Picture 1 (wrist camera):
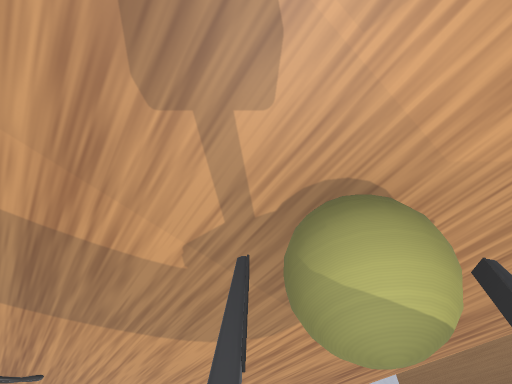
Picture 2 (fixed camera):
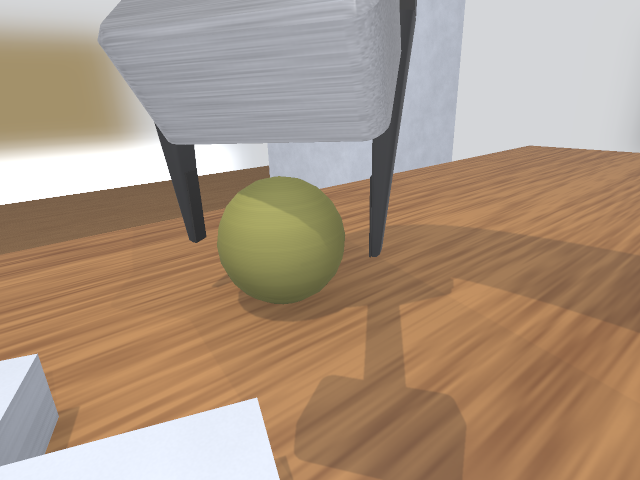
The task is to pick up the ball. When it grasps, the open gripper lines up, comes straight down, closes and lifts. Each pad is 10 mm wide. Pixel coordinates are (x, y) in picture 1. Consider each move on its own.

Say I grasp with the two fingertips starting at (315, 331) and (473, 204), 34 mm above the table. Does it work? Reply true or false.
true

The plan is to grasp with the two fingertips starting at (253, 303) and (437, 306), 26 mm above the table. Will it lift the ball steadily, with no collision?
No.

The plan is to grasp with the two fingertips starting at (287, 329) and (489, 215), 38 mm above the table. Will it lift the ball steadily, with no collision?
Yes
